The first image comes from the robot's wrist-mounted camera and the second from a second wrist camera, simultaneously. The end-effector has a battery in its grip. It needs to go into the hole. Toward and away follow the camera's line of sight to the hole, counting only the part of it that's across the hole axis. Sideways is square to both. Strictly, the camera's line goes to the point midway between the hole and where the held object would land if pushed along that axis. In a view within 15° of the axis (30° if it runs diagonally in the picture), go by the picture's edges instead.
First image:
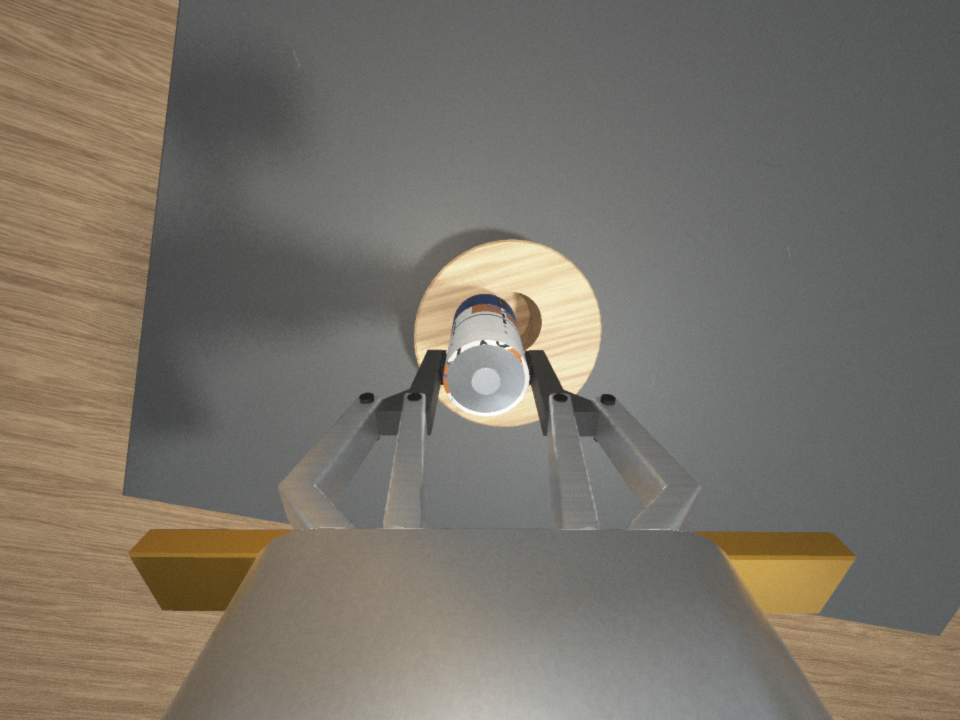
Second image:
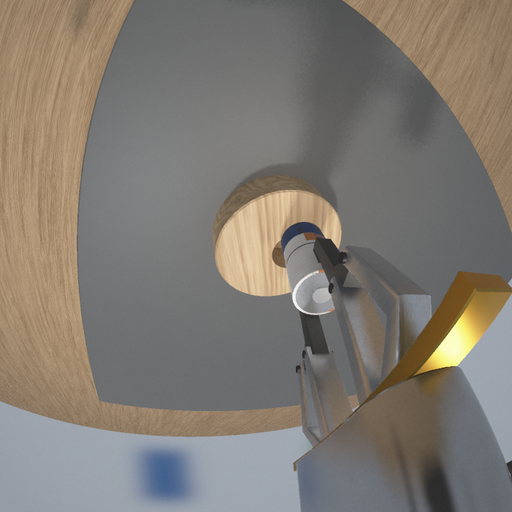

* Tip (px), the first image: [484, 324]
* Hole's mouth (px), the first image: [511, 323]
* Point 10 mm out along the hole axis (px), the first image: [515, 326]
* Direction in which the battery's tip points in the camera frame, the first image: [0.00, -0.44, 0.90]
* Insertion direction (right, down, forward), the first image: [-0.12, -0.25, 0.96]
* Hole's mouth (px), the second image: [292, 251]
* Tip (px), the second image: [302, 241]
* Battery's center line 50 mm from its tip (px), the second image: [317, 282]
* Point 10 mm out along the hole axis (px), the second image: [296, 259]
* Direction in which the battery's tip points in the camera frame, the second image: [-0.02, -0.52, 0.85]
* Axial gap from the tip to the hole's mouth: 8 mm
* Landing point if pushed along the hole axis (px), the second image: [298, 235]
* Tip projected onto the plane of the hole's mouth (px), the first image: [482, 321]

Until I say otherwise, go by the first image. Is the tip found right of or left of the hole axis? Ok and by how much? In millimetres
Left, 16 mm

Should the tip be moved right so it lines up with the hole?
Yes

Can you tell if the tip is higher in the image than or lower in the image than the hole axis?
Higher

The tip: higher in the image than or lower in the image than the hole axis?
Higher

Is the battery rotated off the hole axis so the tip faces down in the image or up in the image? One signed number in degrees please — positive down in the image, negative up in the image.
-11

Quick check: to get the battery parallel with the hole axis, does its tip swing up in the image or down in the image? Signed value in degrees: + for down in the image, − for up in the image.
11

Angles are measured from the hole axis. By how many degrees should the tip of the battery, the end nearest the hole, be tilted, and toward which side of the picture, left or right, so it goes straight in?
7° to the left

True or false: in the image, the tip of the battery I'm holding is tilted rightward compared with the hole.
True
